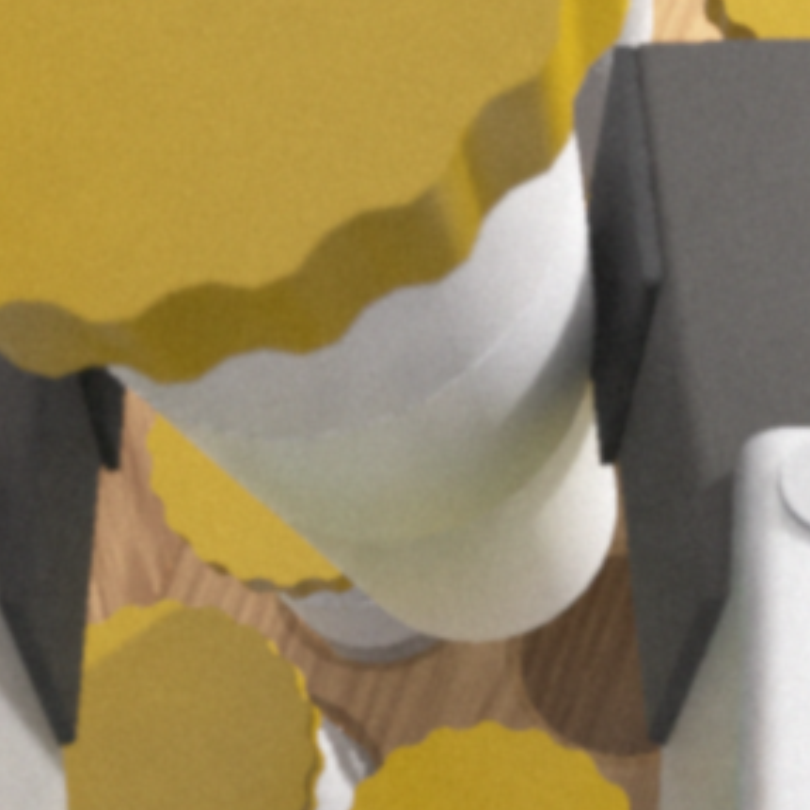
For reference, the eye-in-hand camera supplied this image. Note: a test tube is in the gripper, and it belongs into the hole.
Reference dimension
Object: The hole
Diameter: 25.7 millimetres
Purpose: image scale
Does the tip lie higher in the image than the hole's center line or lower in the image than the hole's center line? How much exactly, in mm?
1.5 mm higher
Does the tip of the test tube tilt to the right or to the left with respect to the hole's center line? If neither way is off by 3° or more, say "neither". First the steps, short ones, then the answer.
Tip at (475, 506)
50 mm back along its center line: (379, 327)
If it were straight, that would be at (392, 275)
The difference has a component of 13.5 px to the left
At about 17.41 px/mm, that's 13.5 / 17.41 = 0.8 mm
Its top leans asin(0.8 / 50) = 1° that way, so its tip points to the right
Answer: neither
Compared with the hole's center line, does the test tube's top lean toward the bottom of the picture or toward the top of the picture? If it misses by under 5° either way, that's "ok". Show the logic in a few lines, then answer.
Tip at (475, 506)
50 mm back along its center line: (379, 327)
If it were straight, that would be at (392, 275)
The difference has a component of 49.4 px toward the bottom of the picture
At about 16.35 px/mm, that's 49.4 / 16.35 = 3.0 mm
Its top leans asin(3.0 / 50) = 3° that way, so its tip points toward the top of the picture
Answer: ok
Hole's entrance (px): (621, 651)
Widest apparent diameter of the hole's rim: 211 px
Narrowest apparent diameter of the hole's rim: 202 px
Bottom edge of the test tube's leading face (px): (479, 628)
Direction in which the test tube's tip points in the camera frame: [0.23, 0.16, 0.96]
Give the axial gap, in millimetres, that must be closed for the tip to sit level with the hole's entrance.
Unclear when looking along the axis: roughly 61 to 82 mm. A look from the side would help.
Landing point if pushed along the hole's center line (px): (524, 644)
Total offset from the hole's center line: 12.0 mm
